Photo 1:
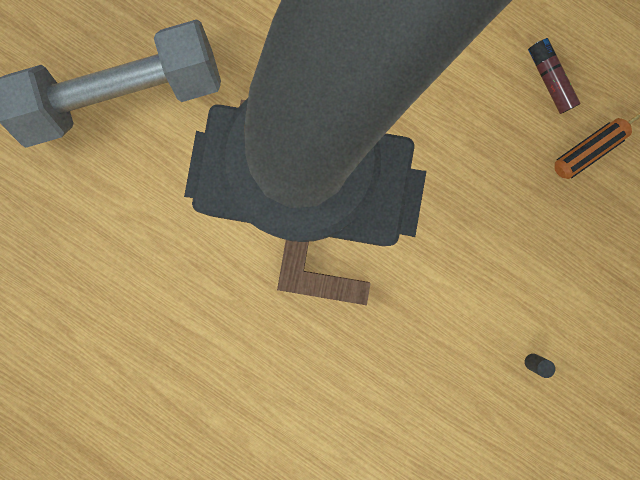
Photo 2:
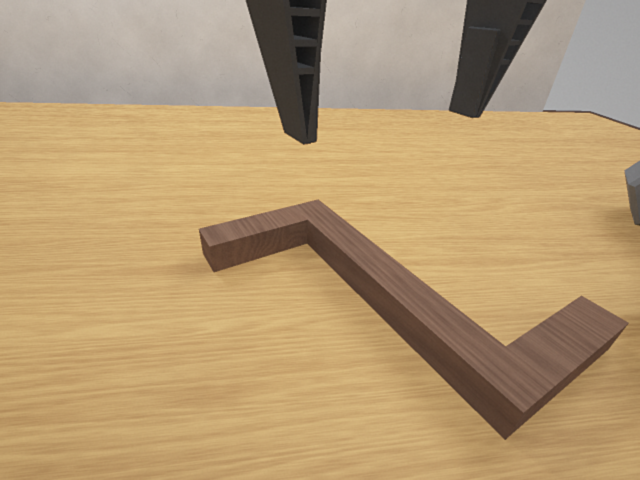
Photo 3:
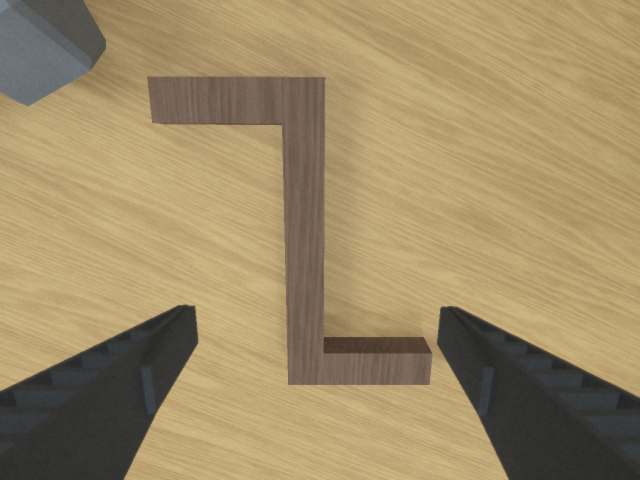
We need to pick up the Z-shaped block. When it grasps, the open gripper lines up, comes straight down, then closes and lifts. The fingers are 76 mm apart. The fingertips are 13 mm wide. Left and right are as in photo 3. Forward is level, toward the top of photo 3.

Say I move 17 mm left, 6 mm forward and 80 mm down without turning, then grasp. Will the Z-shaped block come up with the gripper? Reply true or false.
true
